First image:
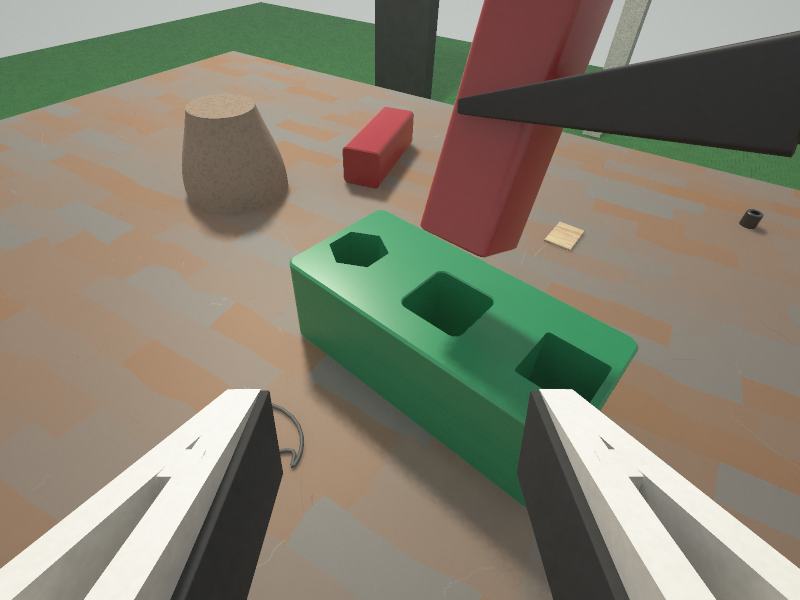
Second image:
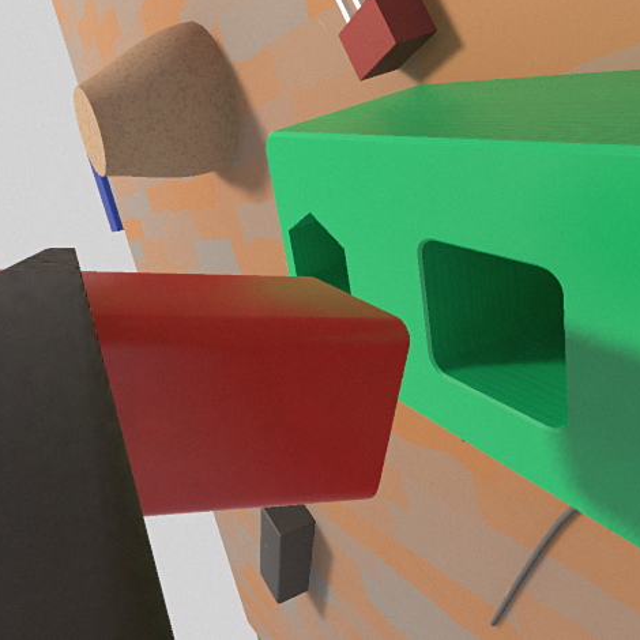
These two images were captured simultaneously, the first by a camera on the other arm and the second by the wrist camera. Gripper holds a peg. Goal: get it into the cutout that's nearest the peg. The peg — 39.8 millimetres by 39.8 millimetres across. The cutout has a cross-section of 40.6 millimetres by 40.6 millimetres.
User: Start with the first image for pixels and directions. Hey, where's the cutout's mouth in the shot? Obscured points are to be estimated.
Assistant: (448, 301)

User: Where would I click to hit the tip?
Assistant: (468, 238)

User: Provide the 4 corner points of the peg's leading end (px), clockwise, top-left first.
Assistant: (418, 227), (457, 222), (515, 248), (482, 258)

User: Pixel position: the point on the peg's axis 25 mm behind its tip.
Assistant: (484, 190)

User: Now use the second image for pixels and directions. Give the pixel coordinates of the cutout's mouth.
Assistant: (485, 329)

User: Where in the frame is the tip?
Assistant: (339, 379)

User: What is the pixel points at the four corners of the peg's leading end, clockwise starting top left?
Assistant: (309, 278), (413, 328), (376, 499), (285, 415)

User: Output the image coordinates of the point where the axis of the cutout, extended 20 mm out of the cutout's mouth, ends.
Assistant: (416, 357)

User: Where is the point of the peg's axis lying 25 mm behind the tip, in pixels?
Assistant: (238, 381)

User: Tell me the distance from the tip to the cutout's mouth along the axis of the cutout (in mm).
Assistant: 42.9

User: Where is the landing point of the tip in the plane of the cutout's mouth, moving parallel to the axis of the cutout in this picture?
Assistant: (494, 316)

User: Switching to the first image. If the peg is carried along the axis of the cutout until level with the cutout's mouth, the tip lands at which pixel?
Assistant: (457, 299)

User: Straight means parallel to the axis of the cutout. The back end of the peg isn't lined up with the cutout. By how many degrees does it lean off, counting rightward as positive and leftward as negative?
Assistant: +9°

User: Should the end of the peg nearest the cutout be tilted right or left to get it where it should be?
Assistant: right

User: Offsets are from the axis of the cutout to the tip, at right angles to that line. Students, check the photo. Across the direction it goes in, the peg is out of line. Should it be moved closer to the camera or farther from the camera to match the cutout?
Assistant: Closer

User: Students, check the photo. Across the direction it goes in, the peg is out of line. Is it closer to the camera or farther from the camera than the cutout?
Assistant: Farther

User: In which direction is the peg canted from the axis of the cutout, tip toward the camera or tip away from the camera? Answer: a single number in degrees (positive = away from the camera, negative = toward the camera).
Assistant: -19

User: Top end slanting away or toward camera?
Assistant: away

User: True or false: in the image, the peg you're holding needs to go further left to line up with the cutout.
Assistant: True

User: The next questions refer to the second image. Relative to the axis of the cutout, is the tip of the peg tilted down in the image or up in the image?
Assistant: Down

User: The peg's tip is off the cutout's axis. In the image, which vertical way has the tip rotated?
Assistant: Down

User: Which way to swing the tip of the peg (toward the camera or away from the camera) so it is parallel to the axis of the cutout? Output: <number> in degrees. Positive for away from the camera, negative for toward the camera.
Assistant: -11

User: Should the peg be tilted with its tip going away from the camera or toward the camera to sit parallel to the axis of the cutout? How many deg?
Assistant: 11° toward

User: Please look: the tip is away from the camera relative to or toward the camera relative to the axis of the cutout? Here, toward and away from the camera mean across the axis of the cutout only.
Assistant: Toward
